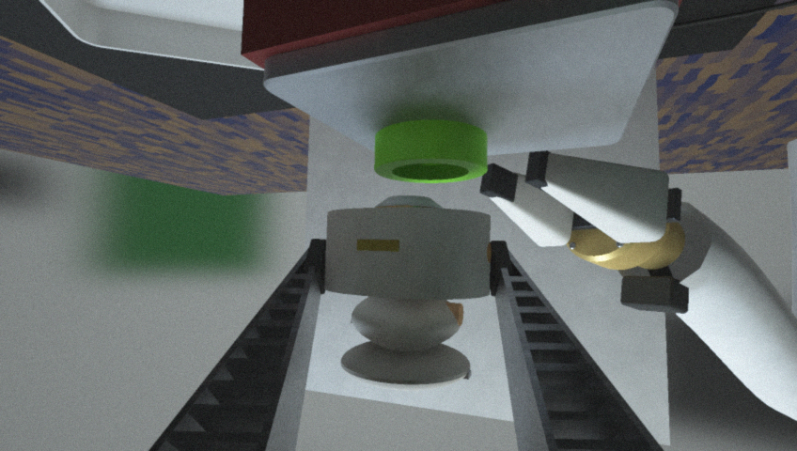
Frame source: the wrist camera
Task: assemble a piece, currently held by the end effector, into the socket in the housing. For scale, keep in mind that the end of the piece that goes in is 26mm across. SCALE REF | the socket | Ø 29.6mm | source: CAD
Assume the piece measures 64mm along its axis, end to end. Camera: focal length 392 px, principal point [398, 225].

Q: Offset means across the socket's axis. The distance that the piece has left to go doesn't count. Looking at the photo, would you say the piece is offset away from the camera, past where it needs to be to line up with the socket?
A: No
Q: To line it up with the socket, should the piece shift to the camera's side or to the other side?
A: the other side
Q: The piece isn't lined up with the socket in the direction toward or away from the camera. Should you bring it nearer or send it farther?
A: Farther
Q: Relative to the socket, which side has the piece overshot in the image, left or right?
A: Left
